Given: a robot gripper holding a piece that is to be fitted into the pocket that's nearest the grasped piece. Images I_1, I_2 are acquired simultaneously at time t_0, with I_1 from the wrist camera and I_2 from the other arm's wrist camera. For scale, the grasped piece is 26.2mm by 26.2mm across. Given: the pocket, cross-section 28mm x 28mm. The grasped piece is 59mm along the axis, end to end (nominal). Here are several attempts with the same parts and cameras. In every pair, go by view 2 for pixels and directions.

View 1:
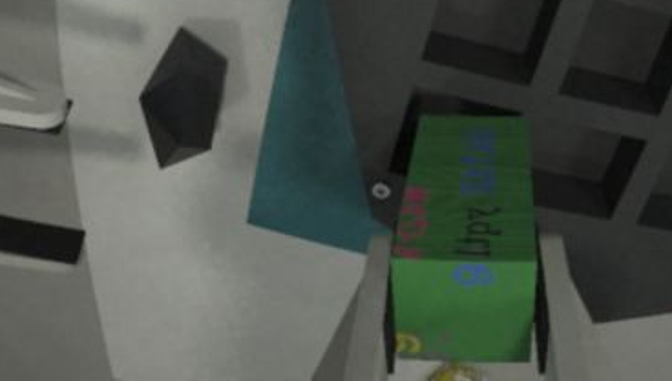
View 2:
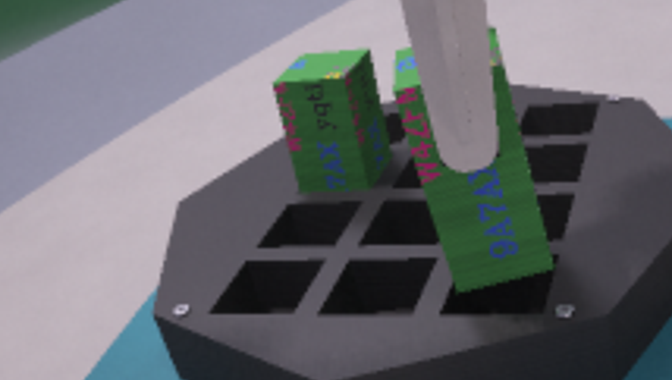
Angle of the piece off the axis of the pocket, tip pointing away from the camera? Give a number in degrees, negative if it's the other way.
2.2

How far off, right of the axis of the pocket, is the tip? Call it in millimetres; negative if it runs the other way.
1.6

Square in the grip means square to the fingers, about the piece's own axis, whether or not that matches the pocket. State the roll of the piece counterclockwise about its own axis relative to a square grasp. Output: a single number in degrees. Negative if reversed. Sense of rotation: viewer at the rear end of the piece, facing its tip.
-0.1

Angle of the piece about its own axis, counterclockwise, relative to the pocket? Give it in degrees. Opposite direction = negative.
16.1
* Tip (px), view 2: (501, 253)
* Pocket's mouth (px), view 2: (500, 284)

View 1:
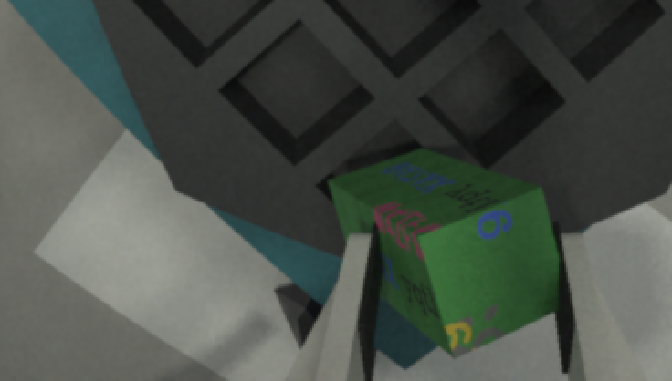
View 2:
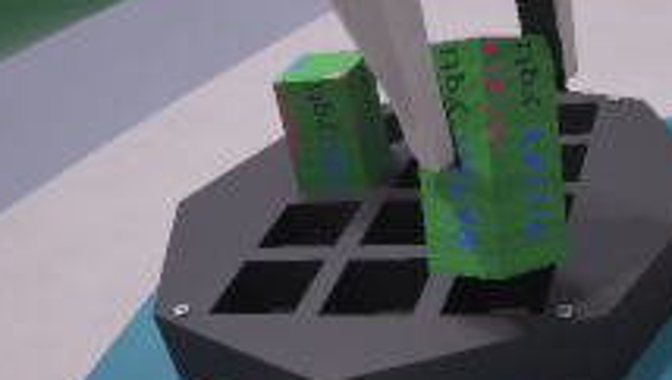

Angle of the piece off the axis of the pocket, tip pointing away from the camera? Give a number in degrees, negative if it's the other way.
-21.0

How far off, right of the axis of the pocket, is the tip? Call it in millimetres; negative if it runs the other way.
0.6

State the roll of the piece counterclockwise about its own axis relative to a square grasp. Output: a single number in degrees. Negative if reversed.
15.4

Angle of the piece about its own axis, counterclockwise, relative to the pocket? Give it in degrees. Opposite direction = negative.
-29.6
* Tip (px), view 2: (499, 265)
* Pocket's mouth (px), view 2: (500, 284)

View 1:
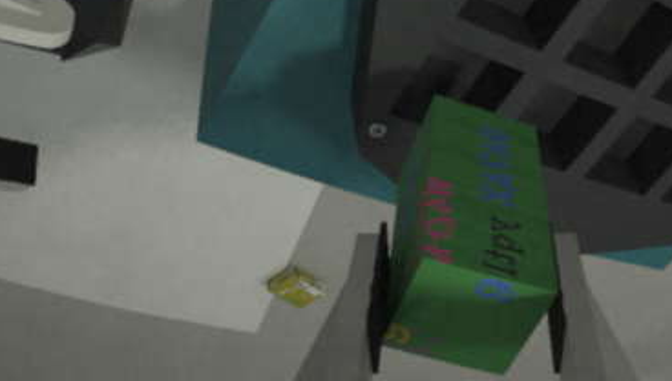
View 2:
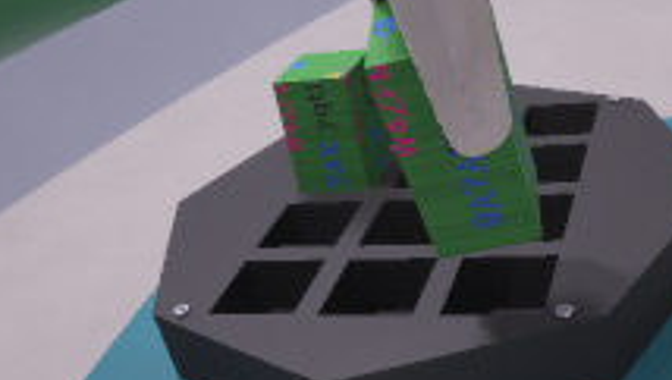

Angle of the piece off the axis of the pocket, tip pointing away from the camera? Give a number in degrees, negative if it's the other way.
13.9

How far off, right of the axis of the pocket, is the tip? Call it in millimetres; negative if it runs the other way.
0.4

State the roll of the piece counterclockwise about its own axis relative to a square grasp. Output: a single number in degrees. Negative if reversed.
-21.1

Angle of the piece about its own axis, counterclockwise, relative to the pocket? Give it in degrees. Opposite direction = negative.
10.6
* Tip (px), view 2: (488, 212)
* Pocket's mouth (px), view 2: (500, 284)
